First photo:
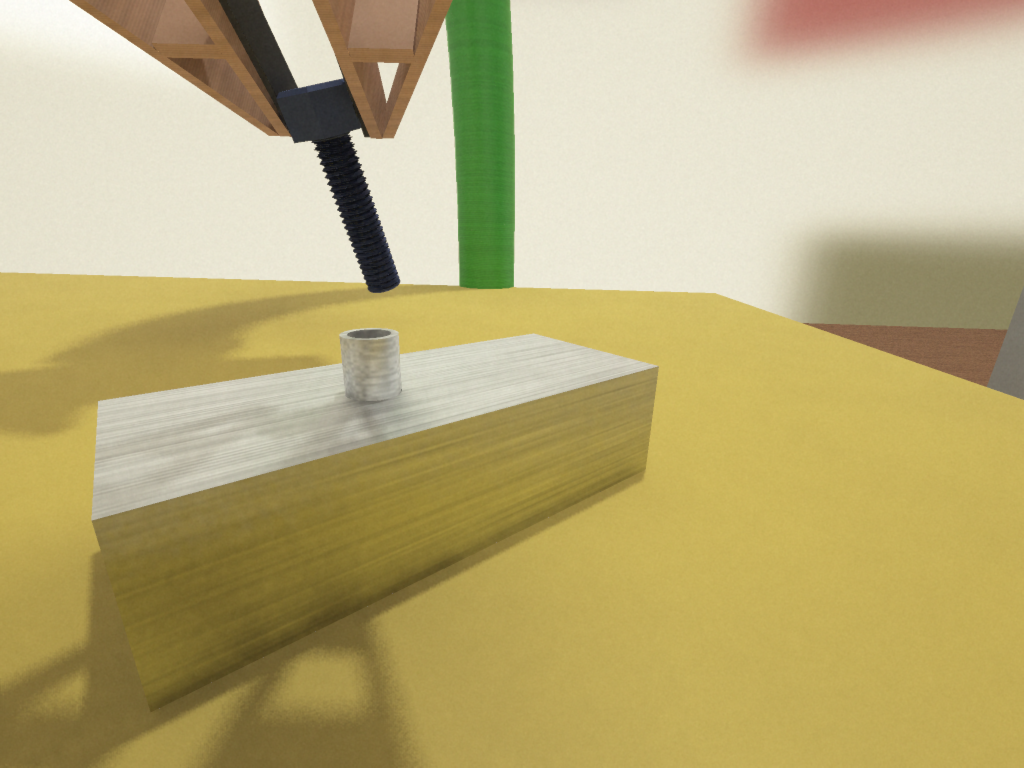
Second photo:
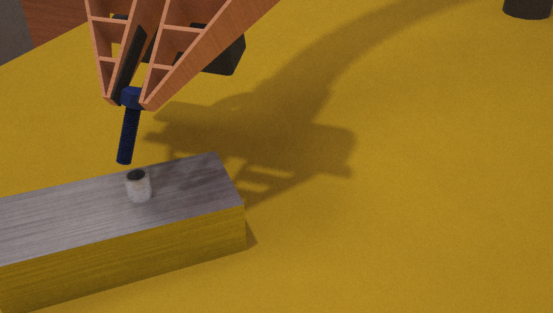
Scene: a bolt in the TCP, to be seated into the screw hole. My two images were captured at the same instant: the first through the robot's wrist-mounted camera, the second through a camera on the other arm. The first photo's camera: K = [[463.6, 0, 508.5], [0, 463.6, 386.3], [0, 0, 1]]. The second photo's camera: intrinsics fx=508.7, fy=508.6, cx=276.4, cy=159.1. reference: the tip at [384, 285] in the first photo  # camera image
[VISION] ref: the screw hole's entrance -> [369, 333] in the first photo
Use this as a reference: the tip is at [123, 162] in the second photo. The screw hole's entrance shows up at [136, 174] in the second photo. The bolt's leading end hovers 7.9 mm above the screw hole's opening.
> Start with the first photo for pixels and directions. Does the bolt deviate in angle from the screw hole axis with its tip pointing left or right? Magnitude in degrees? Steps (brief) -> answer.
Tip at [384, 285]
20 mm back along its center line: [340, 163]
If it were straight, that would be at [376, 159]
The difference has a component of 36.2 px left
At about 6.75 px/mm, that's 36.2 / 6.75 = 5.4 mm
Its tail end leans asin(5.4 / 20) = 16° that way, so its tip points right
So: 16° right

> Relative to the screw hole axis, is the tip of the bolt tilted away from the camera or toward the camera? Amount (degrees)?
15° away

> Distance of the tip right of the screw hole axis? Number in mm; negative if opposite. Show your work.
Tip at [384, 285], screw hole at [369, 333]
Gap along the axis ≈ 7.9 mm
Pushed straight in, it lands at [387, 330]
Its miss has a component of 18.2 px right
Scale that way ≈ 5.85 px/mm
Offset = 18.2 / 5.85 = 3.1 mm
So: 3.1
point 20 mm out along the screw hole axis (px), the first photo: [360, 211]
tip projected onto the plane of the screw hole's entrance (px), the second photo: [127, 178]

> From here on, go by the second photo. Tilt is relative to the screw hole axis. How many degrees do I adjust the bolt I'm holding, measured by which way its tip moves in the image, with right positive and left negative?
20°

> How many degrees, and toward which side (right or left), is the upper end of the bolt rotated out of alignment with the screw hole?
20° to the right
